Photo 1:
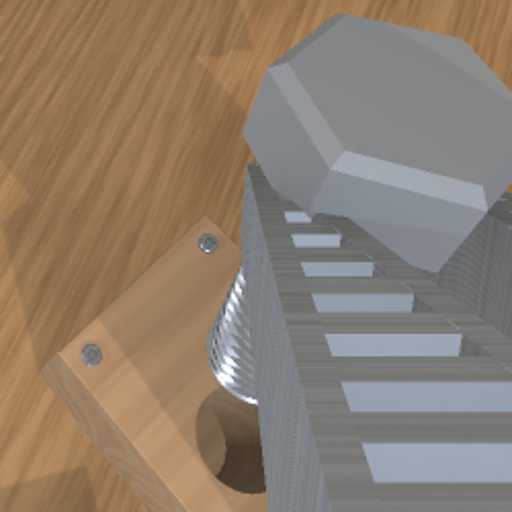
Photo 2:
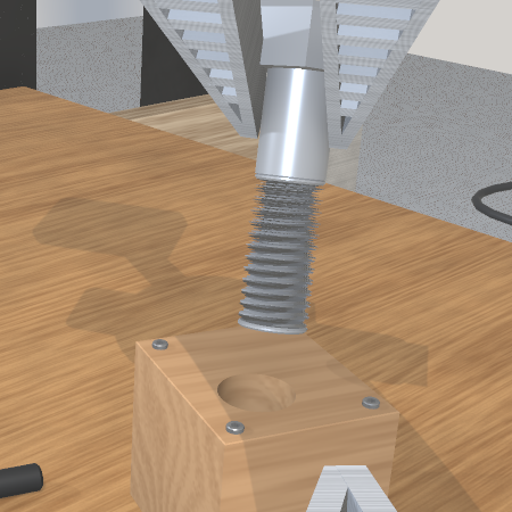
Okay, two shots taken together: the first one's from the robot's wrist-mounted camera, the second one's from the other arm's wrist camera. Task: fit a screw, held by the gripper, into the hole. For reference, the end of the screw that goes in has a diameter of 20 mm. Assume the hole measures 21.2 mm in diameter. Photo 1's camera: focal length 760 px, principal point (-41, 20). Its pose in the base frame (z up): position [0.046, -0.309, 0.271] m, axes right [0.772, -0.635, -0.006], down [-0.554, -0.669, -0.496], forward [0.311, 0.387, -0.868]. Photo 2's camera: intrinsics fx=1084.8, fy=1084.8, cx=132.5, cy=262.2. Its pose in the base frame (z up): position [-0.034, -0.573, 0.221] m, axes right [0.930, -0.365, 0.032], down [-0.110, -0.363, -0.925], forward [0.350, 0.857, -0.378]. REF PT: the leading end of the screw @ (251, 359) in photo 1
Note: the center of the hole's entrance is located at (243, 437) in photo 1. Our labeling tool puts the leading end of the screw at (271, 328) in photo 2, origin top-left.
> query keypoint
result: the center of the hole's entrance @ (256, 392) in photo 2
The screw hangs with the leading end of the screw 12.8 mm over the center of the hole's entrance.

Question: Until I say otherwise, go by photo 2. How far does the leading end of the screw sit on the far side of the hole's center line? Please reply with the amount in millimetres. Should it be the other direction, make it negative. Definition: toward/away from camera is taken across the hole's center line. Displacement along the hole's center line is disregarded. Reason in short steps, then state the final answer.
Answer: Photo 2: leading end at (271, 328), hole at (256, 392)
Photo 1: leading end at (251, 359), hole at (243, 437)
Let g be the gap along the axis, d the offset away from photo 2's camera, and s the offset to the right in photo 2
s ≈ 2.6 mm
In photo 2 it looks 18.1 mm out along the axis: 0.88 g + 0.48 d = 18.1
In photo 1 it looks -14.5 mm across the axis (down is positive): -0.99 d - 0.11 s = -14.5
Solving: g = 12.7 mm, d = 14.4 mm
So: 14.4
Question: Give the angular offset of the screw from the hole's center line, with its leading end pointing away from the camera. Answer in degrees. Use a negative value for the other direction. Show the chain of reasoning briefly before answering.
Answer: If it were straight, the screw would be seen about 65° from end-on
It's seen about 82° from end-on
Its tail end leans 82 - 65 = 17° away from the camera, so its leading end points towards the camera
So: -17
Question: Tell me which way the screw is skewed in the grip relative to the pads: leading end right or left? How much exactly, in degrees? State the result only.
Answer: right, 1°
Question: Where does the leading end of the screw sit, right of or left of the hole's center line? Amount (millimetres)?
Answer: right, 2.6 mm
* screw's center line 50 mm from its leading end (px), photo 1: (322, 236)
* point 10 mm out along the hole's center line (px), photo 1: (258, 436)
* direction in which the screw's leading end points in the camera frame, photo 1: [0.02, 0.73, 0.69]
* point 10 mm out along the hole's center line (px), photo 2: (259, 359)
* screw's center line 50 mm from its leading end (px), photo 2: (293, 148)
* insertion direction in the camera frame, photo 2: [-0.03, 0.93, 0.38]
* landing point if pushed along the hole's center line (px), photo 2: (268, 369)
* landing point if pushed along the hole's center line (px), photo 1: (233, 365)
